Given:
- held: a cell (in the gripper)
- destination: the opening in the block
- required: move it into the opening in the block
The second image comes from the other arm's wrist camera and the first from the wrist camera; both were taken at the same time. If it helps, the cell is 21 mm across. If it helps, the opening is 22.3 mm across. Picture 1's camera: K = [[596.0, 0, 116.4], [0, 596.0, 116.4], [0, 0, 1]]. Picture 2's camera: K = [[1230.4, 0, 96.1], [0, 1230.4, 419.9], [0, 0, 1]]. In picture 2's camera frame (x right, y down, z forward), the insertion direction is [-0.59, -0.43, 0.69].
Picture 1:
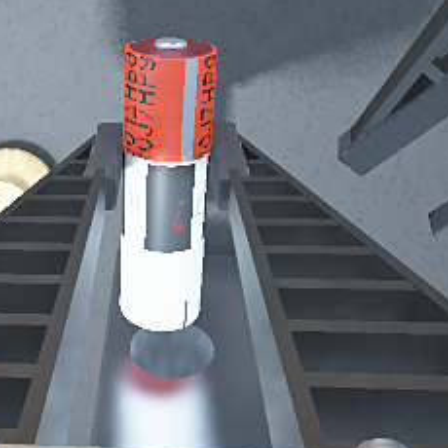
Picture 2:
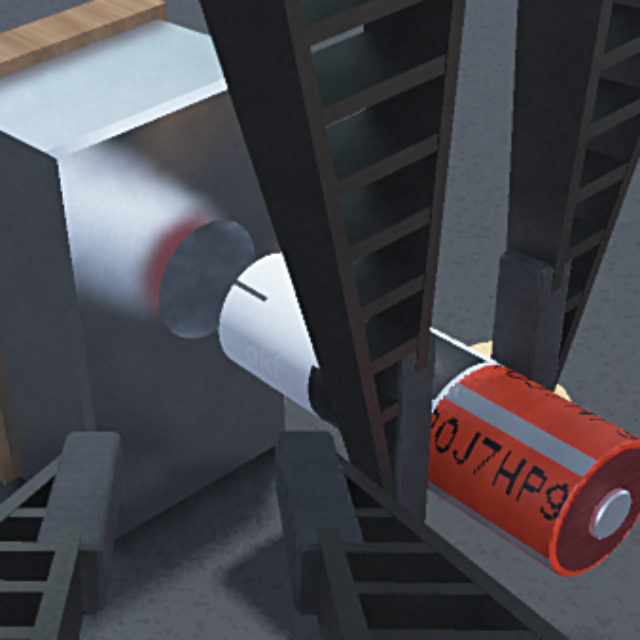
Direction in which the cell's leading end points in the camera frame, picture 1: [-0.01, 0.94, 0.34]
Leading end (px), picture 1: [159, 305]
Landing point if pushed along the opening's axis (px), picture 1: [160, 340]
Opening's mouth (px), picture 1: [171, 347]
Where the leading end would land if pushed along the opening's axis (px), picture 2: [222, 286]
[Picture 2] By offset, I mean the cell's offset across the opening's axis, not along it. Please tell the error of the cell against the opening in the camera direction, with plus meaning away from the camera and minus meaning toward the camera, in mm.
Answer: +4.1 mm
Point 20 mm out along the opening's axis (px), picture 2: [286, 322]
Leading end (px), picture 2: [265, 309]
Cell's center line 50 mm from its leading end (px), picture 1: [167, 129]
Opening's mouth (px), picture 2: [208, 280]
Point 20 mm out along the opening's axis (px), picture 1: [171, 283]
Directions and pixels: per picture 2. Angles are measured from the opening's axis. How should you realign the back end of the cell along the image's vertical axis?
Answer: Tilt it up
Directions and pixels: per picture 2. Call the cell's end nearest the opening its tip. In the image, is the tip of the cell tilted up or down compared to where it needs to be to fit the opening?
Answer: up
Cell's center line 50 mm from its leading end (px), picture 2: [489, 441]
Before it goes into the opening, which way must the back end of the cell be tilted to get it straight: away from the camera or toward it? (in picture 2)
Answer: The back end must be tilted 2° away from the camera.
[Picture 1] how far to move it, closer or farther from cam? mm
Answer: closer, 2.7 mm
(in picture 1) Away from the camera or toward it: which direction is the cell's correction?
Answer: Toward the camera.
